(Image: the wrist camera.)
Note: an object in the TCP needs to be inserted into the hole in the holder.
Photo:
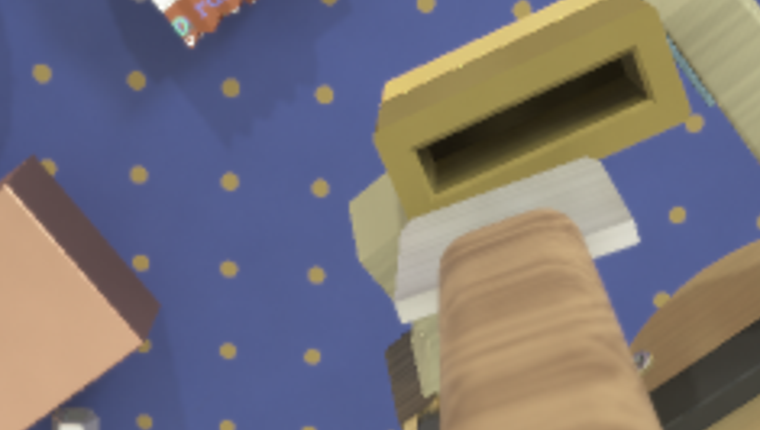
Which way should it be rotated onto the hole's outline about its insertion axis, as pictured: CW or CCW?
CCW
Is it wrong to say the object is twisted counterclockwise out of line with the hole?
Yes
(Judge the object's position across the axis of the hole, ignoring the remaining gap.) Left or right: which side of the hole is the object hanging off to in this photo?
left
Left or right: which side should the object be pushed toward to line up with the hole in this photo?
right
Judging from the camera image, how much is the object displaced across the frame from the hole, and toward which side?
4 mm toward the left
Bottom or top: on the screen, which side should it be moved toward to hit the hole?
top
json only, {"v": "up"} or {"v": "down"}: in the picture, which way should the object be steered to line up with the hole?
{"v": "up"}
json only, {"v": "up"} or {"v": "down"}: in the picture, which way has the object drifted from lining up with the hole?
{"v": "down"}
